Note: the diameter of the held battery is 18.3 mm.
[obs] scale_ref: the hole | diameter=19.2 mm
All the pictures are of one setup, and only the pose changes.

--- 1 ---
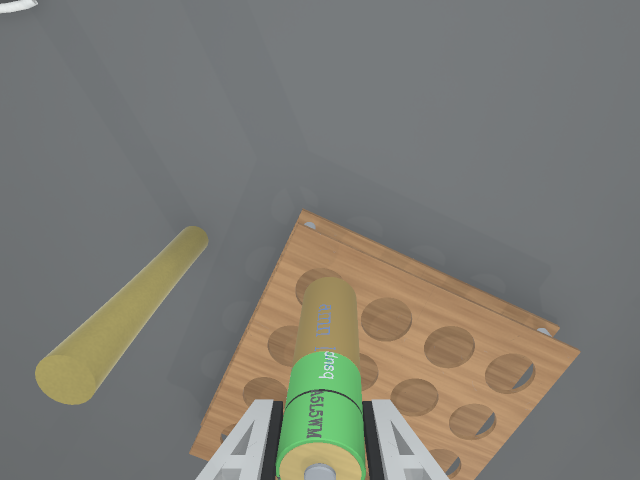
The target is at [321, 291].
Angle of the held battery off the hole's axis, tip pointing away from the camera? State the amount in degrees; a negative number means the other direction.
-2

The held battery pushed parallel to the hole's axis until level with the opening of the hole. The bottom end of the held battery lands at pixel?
[330, 286]

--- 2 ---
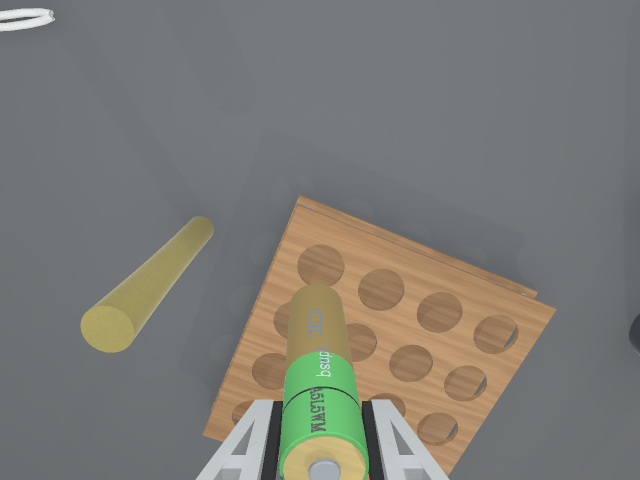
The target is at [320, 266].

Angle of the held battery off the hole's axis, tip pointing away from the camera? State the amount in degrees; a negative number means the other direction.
-1

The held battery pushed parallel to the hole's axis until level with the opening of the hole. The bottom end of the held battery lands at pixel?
[317, 275]

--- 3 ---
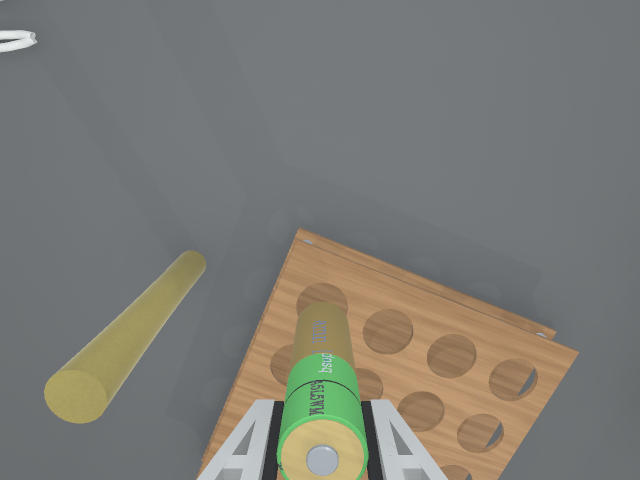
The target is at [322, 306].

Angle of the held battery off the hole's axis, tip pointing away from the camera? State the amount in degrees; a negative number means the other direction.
5

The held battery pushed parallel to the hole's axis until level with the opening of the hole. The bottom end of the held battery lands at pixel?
[322, 314]

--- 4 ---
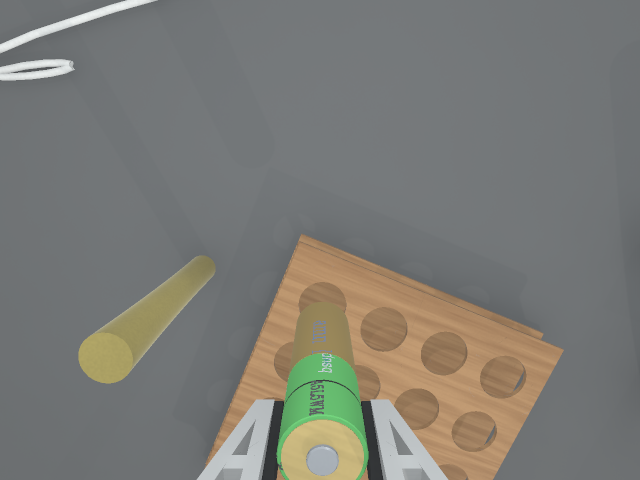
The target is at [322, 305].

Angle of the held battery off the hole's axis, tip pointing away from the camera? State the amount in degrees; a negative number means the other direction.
0

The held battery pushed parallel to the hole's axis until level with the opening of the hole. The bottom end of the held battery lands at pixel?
[322, 305]

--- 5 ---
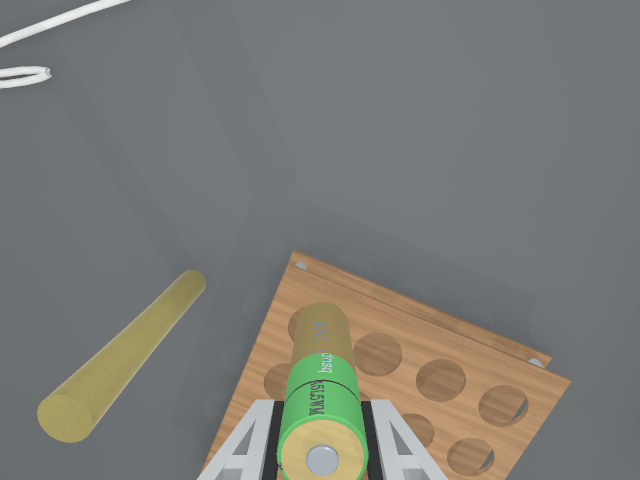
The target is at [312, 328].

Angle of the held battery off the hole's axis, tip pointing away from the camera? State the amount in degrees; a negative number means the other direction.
6

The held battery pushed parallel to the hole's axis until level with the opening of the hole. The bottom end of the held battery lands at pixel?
[324, 311]

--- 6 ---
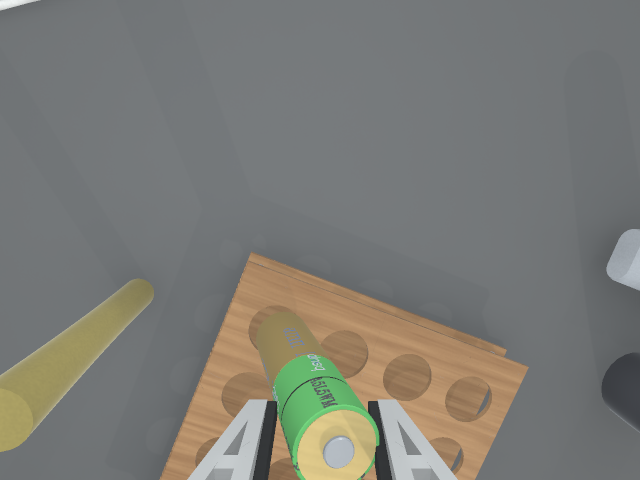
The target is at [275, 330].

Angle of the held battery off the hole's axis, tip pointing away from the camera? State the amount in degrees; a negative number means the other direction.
3

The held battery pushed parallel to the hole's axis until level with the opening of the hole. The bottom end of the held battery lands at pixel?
[282, 330]

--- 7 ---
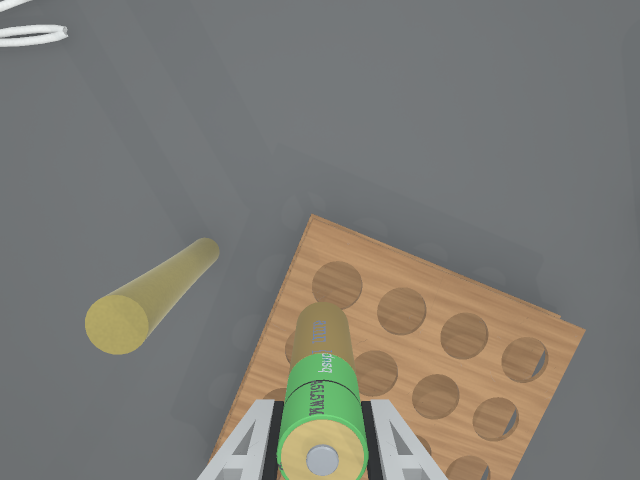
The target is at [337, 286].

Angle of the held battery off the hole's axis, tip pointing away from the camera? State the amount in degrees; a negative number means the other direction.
-1

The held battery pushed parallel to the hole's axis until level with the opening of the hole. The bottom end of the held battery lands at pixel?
[320, 314]

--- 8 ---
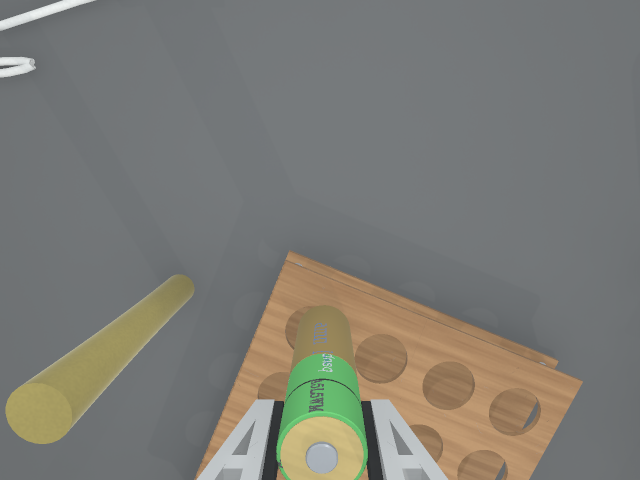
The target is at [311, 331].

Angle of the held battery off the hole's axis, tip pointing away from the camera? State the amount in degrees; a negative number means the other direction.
1

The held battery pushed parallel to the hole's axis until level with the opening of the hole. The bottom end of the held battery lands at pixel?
[324, 327]
